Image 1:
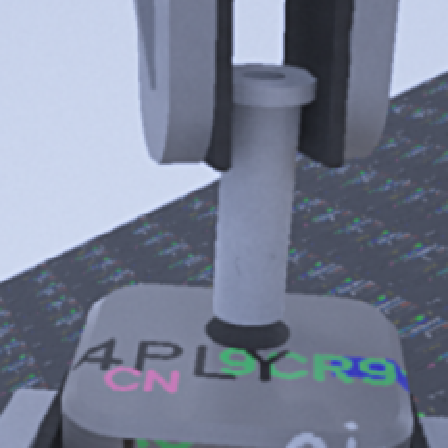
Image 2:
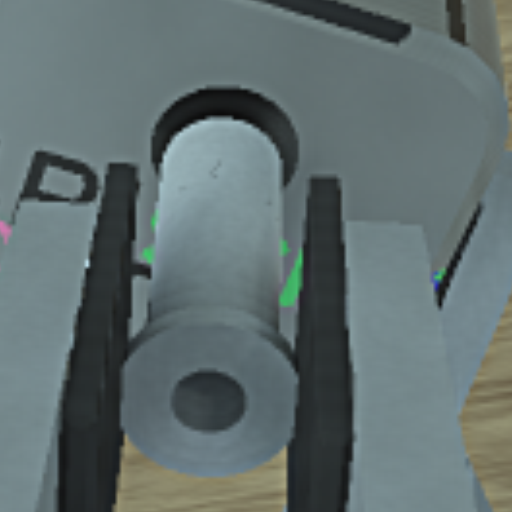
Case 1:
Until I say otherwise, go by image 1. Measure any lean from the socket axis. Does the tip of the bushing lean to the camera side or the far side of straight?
It leans to the camera side, by 2°.
